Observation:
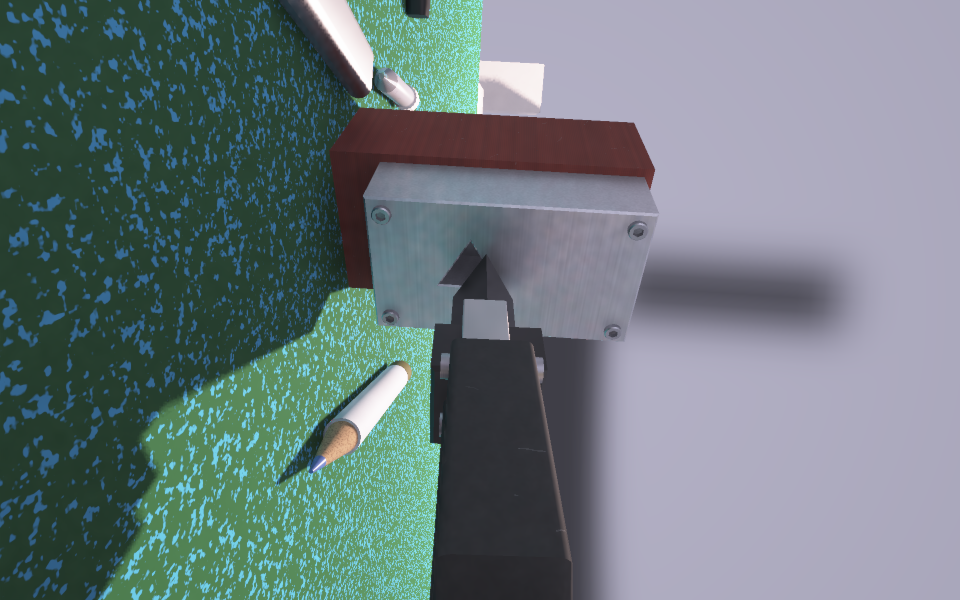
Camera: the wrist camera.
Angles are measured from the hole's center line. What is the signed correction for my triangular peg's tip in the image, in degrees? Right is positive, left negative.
3.4°

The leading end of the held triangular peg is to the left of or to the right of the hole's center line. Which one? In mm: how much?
5.1 mm right

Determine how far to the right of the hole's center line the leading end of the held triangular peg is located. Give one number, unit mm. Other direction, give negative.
5.1

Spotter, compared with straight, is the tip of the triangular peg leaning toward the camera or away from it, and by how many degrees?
Away from the camera, 2.8°

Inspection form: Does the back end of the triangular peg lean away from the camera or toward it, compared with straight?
The back end leans 2.8° toward the camera.
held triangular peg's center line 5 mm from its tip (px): [484, 291]
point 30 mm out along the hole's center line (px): [461, 332]
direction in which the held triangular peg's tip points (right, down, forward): [0.00, -0.58, 0.81]
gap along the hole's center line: 3.7 mm
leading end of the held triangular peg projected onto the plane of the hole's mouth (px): [484, 276]
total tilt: 4.4 degrees
